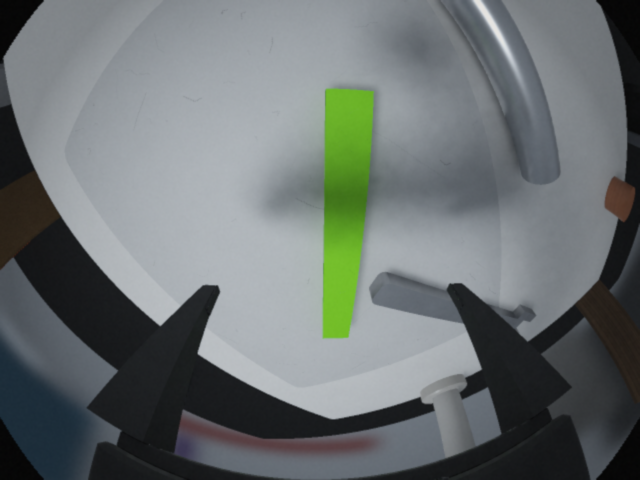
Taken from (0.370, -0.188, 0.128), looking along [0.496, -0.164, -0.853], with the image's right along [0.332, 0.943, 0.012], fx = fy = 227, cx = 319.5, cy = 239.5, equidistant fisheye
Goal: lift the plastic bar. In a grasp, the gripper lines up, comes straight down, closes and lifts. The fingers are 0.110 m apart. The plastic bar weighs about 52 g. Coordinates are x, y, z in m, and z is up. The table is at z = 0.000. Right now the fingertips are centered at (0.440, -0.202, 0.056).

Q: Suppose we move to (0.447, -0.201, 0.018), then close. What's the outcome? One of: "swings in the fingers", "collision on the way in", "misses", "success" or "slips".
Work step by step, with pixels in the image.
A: Open fingertips: (248, 253) and (423, 253)
Their height above the table: 0.018 m
Way in: clear.
Between the pads: nothing. They close 0.004 m short of it.
Answer: misses

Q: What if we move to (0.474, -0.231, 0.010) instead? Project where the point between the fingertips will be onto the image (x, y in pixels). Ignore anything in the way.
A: (308, 288)

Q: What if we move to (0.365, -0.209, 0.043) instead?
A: (255, 123)

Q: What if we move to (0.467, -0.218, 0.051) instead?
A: (325, 323)

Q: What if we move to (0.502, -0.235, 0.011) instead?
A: (317, 314)
